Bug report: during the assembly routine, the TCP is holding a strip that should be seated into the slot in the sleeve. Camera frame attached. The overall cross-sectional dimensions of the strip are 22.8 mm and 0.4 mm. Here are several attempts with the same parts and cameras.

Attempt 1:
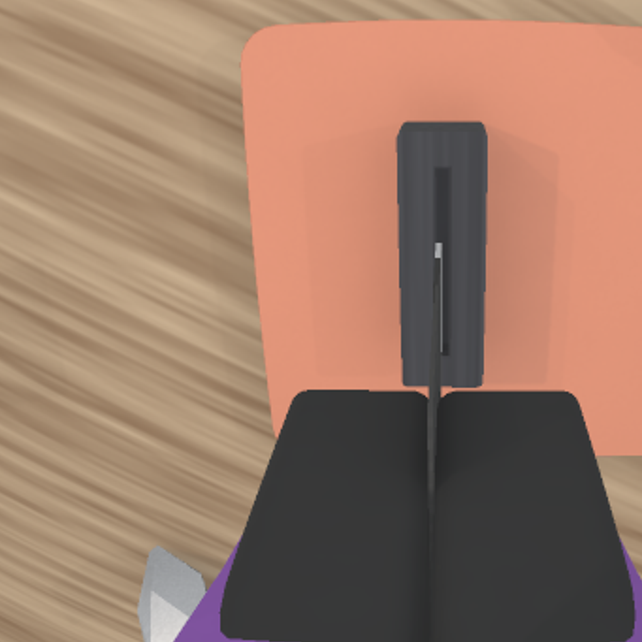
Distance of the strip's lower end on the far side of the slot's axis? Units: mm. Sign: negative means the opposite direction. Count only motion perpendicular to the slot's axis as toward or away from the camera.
0
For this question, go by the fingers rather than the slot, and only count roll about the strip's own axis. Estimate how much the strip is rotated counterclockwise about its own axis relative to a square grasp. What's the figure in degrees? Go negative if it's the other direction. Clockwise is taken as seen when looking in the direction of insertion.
0
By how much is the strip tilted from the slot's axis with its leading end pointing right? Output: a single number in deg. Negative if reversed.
0
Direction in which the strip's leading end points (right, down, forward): [0.00, -0.43, 0.90]

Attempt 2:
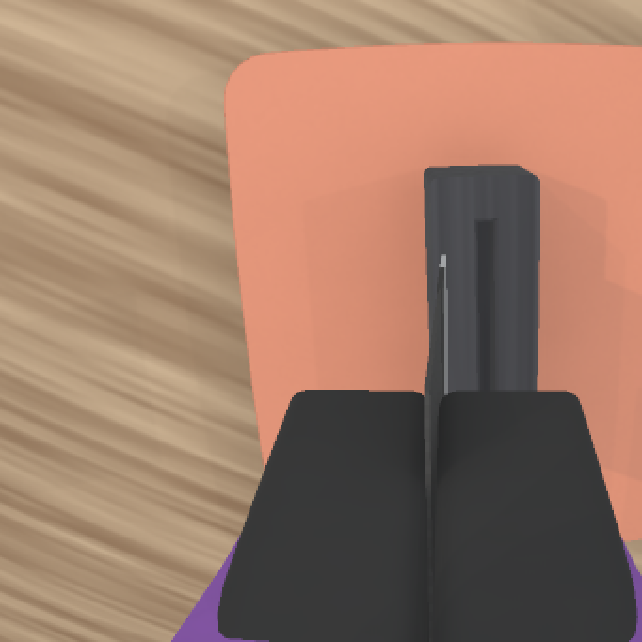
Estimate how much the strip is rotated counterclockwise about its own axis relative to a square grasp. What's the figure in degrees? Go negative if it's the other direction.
0
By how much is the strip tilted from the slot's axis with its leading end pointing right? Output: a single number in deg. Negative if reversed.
7
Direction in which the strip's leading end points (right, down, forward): [0.02, -0.36, 0.93]

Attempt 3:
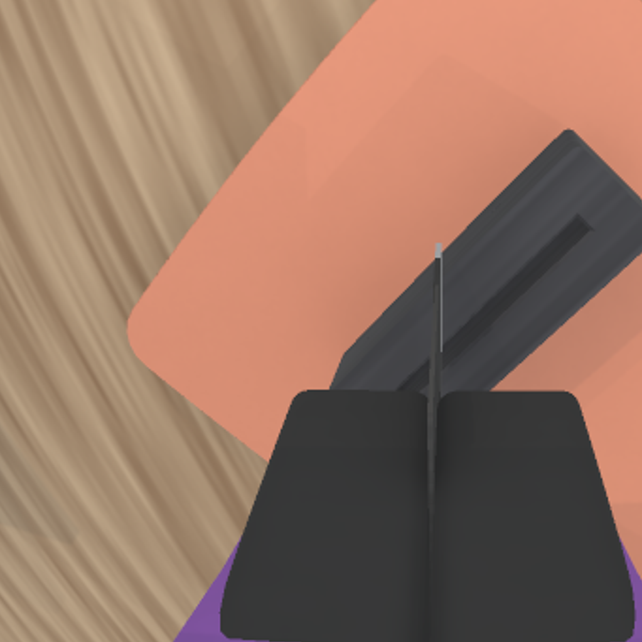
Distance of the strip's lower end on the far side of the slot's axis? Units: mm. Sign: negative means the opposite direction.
4
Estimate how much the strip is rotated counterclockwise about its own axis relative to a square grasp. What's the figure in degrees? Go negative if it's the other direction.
0
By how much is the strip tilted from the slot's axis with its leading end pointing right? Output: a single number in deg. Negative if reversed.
-3
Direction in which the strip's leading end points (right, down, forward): [0.00, -0.43, 0.90]

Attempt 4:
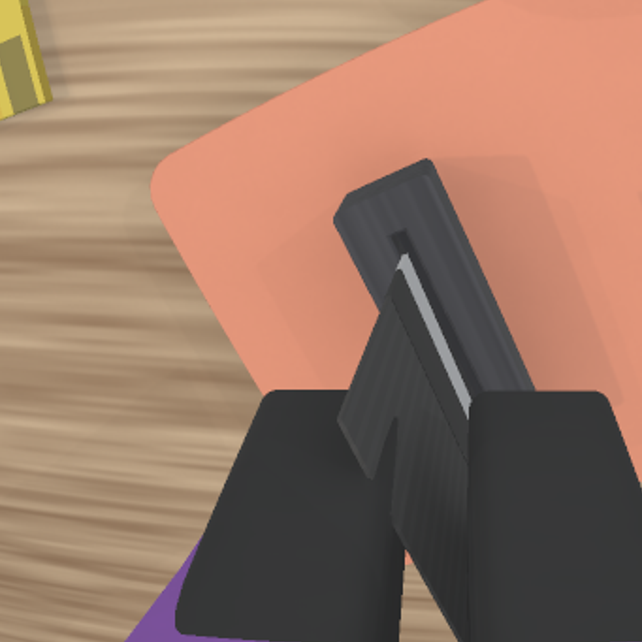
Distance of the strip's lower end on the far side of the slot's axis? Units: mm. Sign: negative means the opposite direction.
-2
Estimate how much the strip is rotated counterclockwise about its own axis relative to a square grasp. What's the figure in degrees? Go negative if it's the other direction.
22
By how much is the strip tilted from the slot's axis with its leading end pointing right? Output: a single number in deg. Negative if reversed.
3
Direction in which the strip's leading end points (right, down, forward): [0.06, -0.41, 0.91]

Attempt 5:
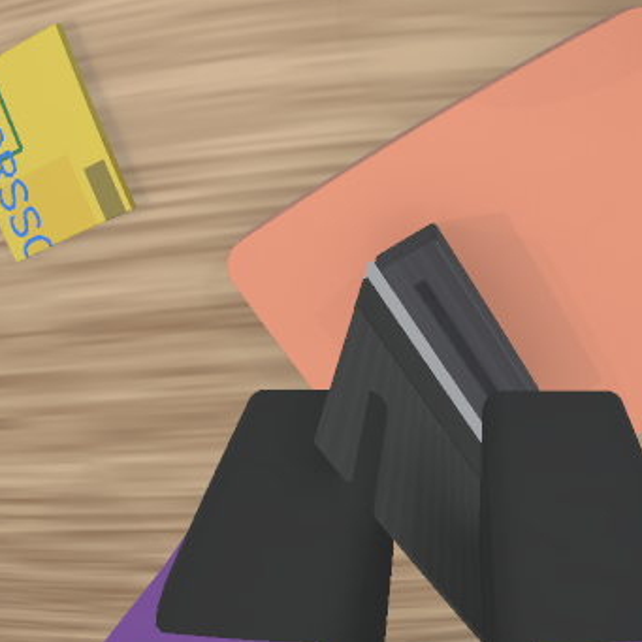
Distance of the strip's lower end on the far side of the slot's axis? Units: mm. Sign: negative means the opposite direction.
-17
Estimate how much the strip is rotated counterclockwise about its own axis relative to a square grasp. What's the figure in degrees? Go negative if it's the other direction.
31
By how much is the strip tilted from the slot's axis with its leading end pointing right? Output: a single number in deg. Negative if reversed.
2
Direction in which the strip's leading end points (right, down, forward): [0.00, -0.43, 0.90]

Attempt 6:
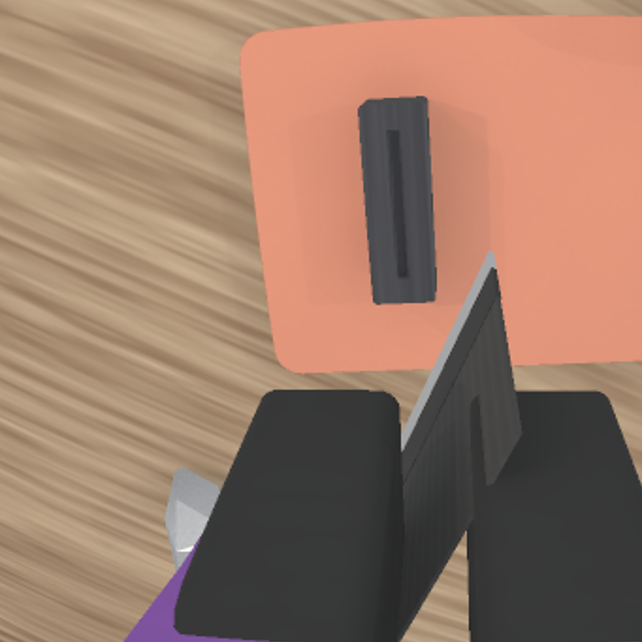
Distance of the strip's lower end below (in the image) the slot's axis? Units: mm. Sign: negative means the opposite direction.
0
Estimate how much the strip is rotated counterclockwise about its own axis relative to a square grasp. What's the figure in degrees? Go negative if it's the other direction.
-23
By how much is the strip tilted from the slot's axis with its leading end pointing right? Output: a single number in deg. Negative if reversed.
0
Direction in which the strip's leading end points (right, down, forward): [0.00, -0.44, 0.90]

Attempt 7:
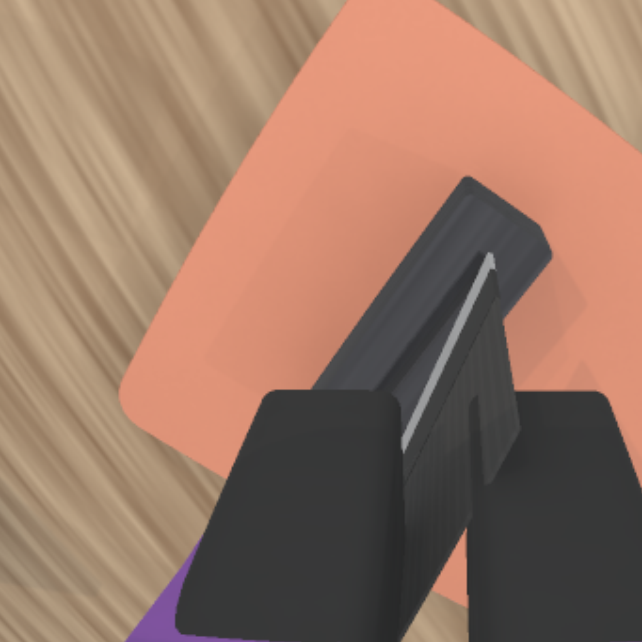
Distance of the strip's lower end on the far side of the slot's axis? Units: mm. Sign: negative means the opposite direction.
-3
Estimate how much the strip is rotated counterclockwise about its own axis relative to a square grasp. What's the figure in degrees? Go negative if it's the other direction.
-23
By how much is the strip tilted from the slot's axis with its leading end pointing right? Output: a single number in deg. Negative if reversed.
1
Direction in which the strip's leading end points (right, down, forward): [0.00, -0.43, 0.90]

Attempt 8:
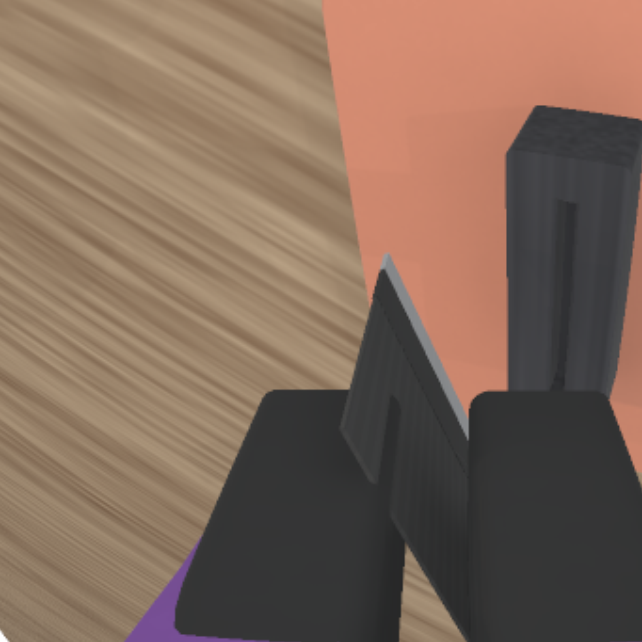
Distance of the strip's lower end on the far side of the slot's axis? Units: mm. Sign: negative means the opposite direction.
2
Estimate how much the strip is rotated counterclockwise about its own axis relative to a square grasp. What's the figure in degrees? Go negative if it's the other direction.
23
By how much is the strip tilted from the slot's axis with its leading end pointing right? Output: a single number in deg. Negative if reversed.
-13
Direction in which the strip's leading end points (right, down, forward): [0.00, -0.43, 0.90]
